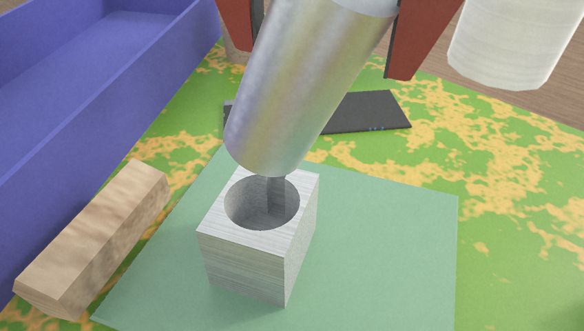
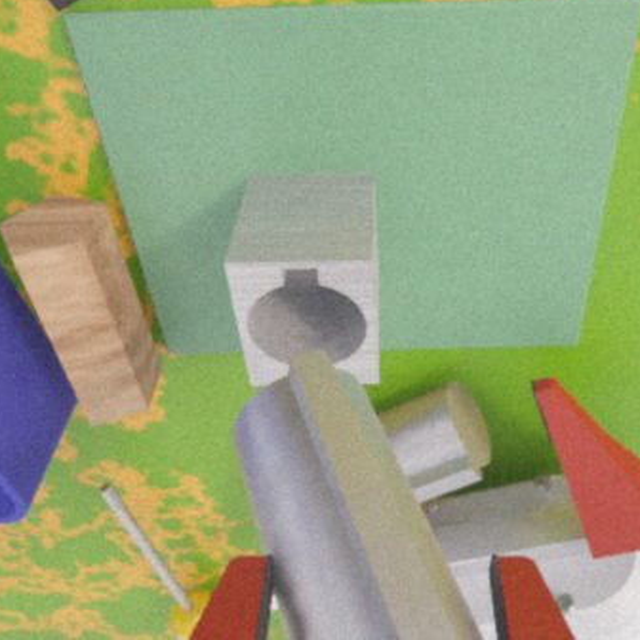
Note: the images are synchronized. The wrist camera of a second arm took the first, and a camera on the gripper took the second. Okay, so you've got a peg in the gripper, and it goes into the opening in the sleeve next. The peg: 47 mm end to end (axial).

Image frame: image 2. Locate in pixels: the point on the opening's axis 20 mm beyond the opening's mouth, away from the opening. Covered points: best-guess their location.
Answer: [296, 415]

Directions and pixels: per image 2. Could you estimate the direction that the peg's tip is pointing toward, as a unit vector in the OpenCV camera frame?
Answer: [-0.39, -0.53, 0.75]

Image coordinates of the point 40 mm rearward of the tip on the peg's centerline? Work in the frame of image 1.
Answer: [329, 11]

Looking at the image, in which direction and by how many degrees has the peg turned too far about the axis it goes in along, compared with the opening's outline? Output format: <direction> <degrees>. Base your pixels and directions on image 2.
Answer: clockwise 10

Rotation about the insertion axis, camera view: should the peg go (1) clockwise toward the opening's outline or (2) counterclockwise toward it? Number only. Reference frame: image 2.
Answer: 2

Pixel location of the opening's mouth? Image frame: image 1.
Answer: [262, 200]

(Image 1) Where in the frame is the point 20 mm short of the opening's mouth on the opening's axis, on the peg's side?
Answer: [258, 149]

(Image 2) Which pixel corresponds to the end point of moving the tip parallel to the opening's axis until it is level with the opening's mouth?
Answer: [311, 320]

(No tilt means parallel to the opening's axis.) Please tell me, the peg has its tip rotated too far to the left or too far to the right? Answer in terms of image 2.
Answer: Too far to the left.

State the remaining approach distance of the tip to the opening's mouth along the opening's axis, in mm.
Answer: 21.4 mm

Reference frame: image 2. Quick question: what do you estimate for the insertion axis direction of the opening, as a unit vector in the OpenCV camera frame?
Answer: [0.00, -0.56, 0.83]

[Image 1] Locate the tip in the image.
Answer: [264, 142]

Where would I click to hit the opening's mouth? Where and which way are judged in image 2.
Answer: [307, 327]

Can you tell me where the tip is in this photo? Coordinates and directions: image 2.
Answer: [300, 416]

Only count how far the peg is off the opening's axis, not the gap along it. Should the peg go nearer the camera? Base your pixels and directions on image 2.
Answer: No

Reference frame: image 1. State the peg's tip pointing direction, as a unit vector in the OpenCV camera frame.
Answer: [-0.36, 0.58, 0.73]

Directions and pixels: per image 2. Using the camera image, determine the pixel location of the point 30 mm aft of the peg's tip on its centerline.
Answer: [368, 598]

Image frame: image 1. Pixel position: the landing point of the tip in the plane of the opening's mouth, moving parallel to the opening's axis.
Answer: [267, 196]

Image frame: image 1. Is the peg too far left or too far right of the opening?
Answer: right

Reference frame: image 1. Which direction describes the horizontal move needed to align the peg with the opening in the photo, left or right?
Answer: Left
